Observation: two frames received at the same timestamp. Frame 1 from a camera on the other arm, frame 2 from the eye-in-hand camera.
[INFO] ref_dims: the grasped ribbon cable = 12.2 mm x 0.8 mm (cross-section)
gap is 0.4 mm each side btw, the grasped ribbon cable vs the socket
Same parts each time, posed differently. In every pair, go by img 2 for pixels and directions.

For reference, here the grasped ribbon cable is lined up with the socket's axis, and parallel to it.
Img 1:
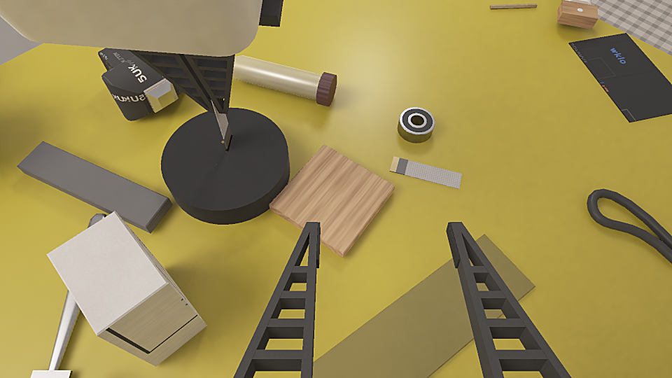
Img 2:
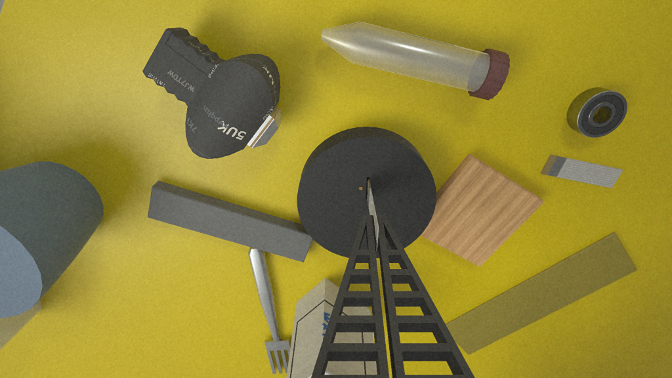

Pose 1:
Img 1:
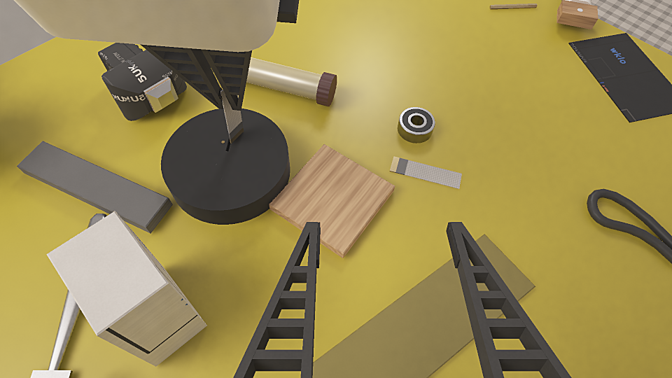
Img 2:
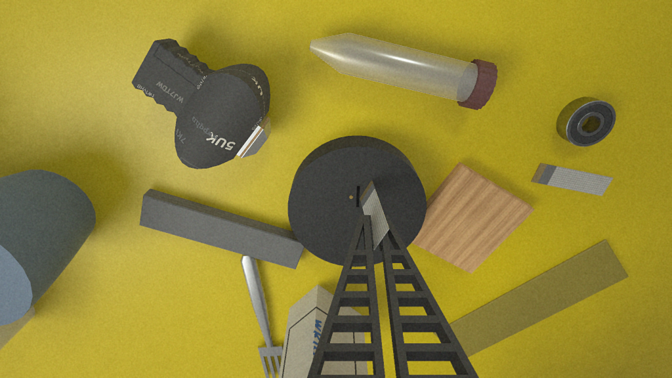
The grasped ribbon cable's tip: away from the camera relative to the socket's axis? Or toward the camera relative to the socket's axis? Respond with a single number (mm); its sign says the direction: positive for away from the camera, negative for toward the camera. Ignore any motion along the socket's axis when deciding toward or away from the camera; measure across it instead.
-4
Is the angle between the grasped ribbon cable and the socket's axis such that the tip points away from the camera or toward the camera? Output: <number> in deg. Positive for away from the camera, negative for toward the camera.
-1
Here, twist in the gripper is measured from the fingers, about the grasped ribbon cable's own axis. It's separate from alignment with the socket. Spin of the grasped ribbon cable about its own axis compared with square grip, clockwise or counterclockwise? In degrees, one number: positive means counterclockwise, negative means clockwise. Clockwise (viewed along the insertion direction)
-28
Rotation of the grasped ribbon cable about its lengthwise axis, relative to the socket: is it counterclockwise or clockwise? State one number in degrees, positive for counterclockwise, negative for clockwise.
-28
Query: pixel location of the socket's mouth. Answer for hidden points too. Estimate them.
(358, 196)
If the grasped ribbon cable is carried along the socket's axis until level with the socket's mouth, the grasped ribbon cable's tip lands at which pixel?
(366, 189)
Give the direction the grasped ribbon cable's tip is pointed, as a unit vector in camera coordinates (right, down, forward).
[-0.06, -0.45, 0.89]

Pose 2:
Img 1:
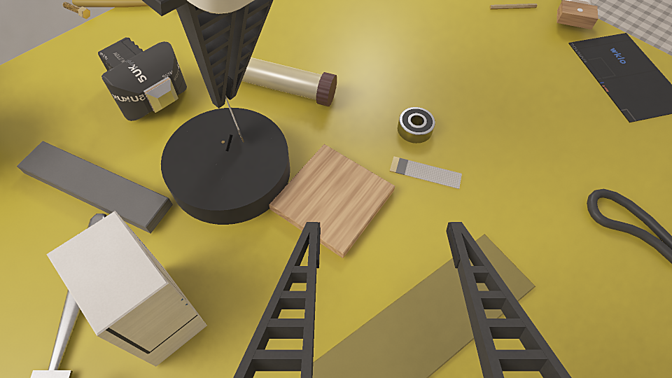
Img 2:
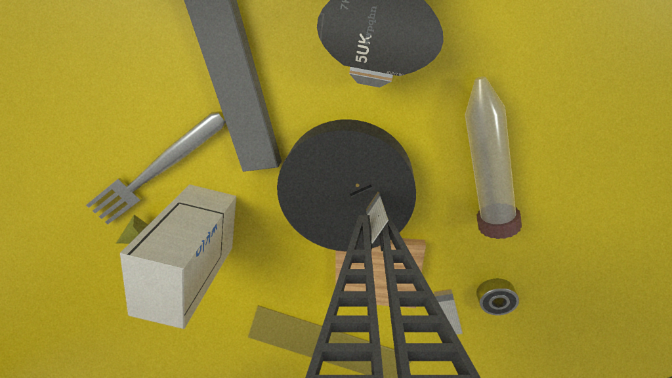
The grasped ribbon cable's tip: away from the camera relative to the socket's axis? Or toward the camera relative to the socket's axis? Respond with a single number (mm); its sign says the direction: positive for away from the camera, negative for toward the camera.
4
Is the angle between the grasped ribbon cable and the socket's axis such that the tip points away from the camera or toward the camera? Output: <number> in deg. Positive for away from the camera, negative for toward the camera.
15
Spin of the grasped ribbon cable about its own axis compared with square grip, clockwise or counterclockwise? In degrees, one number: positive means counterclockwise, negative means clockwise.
-31
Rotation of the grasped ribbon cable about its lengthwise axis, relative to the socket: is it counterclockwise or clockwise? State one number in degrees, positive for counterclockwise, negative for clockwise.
29
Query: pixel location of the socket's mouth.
(360, 190)
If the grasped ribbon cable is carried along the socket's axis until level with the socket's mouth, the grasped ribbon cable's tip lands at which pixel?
(372, 198)
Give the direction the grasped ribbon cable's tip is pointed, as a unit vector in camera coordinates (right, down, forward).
[0.04, -0.25, 0.97]

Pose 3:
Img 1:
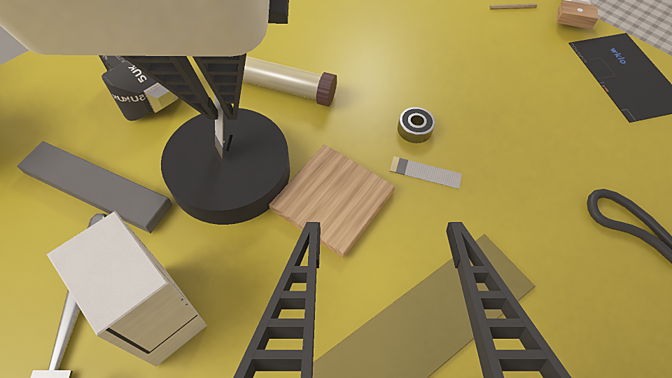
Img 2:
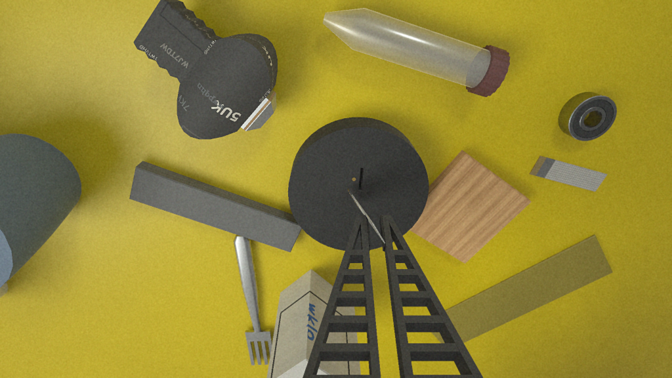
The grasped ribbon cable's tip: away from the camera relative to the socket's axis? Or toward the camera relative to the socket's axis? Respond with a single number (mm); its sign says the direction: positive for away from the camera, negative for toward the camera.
9
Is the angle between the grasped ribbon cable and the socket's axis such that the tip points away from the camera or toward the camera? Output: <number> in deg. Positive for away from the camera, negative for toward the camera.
8
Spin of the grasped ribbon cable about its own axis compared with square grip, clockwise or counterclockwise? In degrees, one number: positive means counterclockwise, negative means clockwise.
30
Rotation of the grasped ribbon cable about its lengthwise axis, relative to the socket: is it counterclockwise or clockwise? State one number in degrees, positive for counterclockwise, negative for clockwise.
33
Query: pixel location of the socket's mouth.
(361, 179)
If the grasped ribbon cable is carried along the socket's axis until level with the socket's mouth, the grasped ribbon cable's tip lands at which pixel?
(352, 195)
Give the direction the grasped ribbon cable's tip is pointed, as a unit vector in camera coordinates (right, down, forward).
[-0.19, -0.31, 0.93]
